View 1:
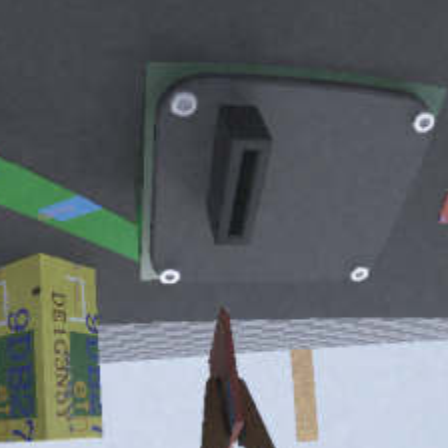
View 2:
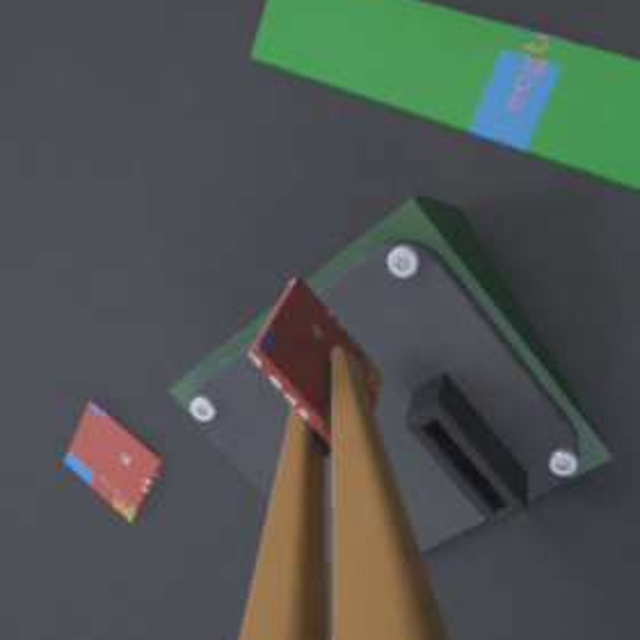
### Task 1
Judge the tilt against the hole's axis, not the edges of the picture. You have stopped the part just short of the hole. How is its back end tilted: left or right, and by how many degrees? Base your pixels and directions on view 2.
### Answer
Right, 2°
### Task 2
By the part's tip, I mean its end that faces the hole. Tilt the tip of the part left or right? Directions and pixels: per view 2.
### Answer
Right
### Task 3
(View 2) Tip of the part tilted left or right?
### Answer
Left
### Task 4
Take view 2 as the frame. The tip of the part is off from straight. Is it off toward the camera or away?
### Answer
away
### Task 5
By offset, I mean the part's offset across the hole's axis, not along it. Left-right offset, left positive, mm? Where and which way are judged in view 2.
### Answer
30.0 mm
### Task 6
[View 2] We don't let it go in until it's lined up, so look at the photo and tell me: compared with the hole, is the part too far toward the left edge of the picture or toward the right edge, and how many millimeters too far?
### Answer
Toward the left edge, 30.0 mm
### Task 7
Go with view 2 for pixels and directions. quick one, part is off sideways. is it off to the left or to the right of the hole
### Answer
to the left
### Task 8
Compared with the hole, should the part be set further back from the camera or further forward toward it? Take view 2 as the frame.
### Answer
Further back
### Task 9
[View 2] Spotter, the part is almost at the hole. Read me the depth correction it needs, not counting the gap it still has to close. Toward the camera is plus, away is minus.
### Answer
-27.9 mm
